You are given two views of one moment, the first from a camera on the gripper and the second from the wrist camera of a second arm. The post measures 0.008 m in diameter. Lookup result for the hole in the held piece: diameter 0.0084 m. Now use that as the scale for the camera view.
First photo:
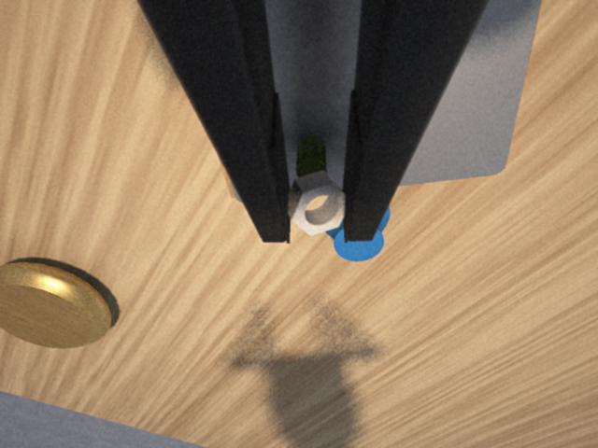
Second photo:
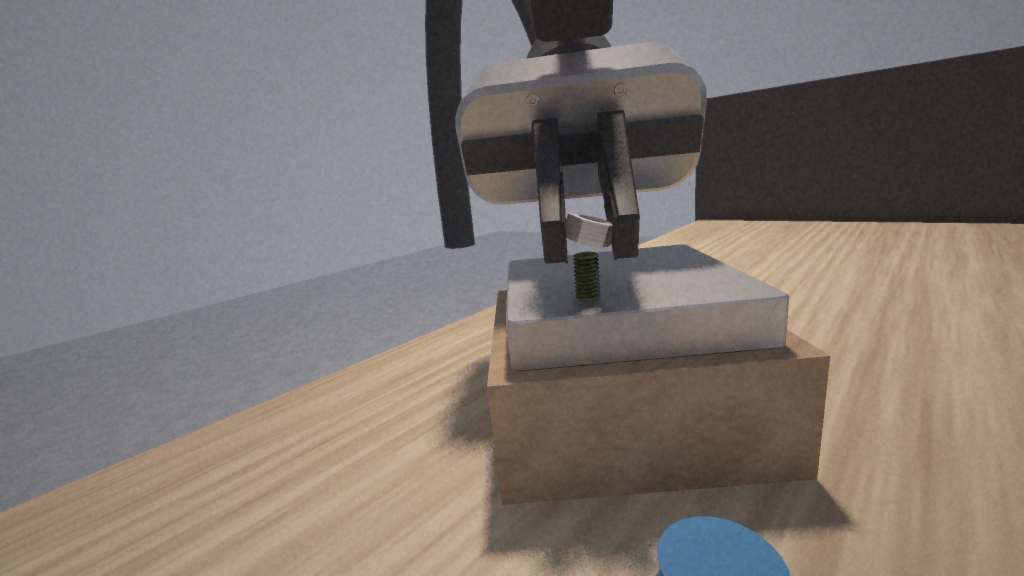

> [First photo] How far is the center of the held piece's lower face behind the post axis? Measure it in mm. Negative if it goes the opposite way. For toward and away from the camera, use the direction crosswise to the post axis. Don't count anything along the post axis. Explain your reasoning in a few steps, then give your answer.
The first photo: leading end at [312, 195], post at [311, 172]
The second photo: leading end at [585, 241], post at [585, 254]
Let g be the gap along the axis, d the offset away from the first photo's camera, and s the offset to the right in the first photo
s ≈ 0.3 mm
In the first photo it looks 5.8 mm out along the axis: 0.49 g + 0.87 d = 5.8
In the second photo it looks 3.8 mm out along the axis: 0.98 g - 0.21 d = 3.8
Solving: g = 4.7 mm, d = 4.0 mm
Final answer: 4.0

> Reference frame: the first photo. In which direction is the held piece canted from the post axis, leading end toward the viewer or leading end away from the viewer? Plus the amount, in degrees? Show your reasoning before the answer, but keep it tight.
Leading end at [312, 195]
10 mm back along its center line: [326, 218]
If it were straight, that would be at [312, 220]
The difference has a component of 0.3 px toward the viewer
At about 3.53 px/mm, that's 0.3 / 3.53 = 0.1 mm
Its tail end leans asin(0.1 / 10) = 1° that way, so its leading end points away from the viewer
Final answer: Away, 1°
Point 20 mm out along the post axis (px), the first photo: [311, 220]
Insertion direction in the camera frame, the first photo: [0.03, -0.61, 0.79]
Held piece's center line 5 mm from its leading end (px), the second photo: [590, 225]
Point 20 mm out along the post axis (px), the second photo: [582, 188]
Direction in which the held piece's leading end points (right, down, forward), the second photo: [-0.23, 0.92, 0.31]
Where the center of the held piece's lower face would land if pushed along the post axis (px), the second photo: [586, 256]
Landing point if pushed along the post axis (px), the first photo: [312, 185]
